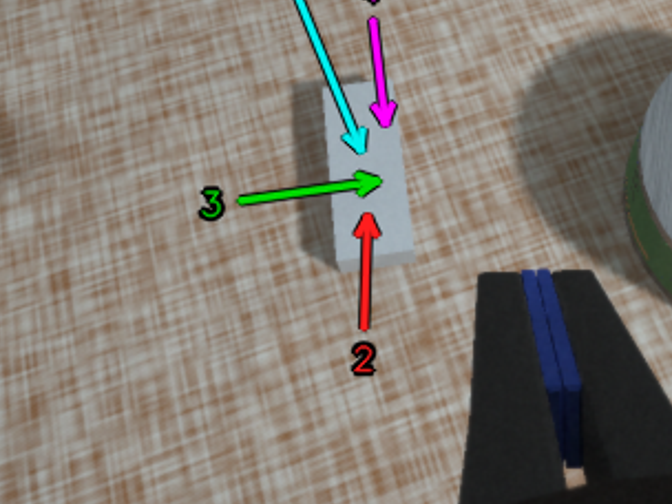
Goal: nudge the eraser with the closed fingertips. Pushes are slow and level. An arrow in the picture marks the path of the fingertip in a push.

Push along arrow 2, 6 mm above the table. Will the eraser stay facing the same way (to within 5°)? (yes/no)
yes
